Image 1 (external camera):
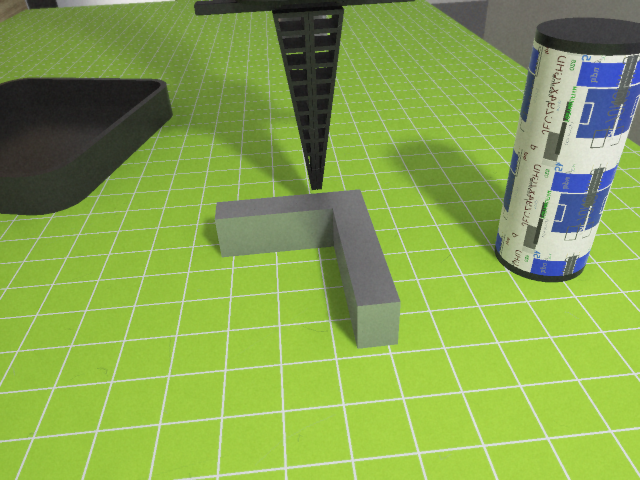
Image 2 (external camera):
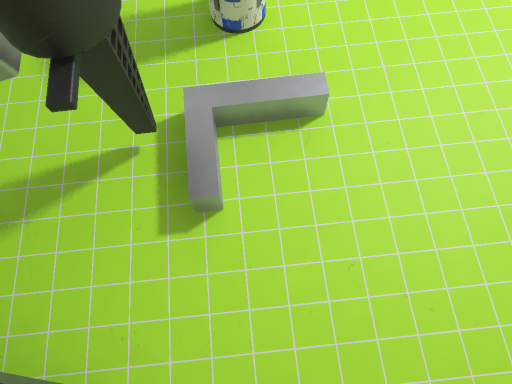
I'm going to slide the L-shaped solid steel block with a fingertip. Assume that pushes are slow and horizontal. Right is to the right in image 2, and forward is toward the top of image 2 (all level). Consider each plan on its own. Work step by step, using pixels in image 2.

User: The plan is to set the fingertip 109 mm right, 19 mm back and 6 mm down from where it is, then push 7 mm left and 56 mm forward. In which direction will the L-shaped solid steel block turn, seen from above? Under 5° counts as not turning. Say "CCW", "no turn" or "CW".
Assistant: Center of mass: (236, 123)
Path: (285, 152) to (275, 92)
Looking along the push, its line passes 35 mm right of the center of mass.
Pushing on the right turns it counterclockwise.
Answer: CCW

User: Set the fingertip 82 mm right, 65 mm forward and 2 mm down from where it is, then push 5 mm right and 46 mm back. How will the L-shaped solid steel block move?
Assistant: Center of mass: (236, 123)
Path: (250, 63) to (257, 108)
Looking along the push, its line passes 18 mm left of the center of mass.
Pushing on the left turns it clockwise.
Answer: It slides, and turns clockwise by about 5° (seen from above).

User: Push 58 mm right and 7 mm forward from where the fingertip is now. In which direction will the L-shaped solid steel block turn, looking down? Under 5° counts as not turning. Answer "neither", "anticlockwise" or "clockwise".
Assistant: Center of mass: (236, 123)
Path: (146, 129) to (220, 120)
Looking along the push, its line passes 2 mm left of the center of mass.
That leaves almost no lever to turn it.
Answer: neither

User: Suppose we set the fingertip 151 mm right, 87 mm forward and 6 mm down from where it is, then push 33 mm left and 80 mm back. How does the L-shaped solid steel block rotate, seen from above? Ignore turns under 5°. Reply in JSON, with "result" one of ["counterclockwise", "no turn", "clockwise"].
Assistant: Center of mass: (236, 123)
Path: (329, 44) to (295, 123)
Looking along the push, its line passes 43 mm left of the center of mass.
Pushing on the left turns it clockwise.
Answer: {"result": "clockwise"}

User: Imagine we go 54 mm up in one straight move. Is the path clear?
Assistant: Path of the gripper's tip: (146, 129) to (121, 85)
Height above the table: 18 mm to 72 mm
Nothing is in the way.
Answer: Yes.

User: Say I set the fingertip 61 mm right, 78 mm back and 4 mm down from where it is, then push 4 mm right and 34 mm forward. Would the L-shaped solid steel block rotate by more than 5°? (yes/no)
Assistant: Center of mass: (236, 123)
Path: (220, 225) to (227, 181)
The line of the push goes through the center of mass.
That leaves almost no lever to turn it.
Answer: no
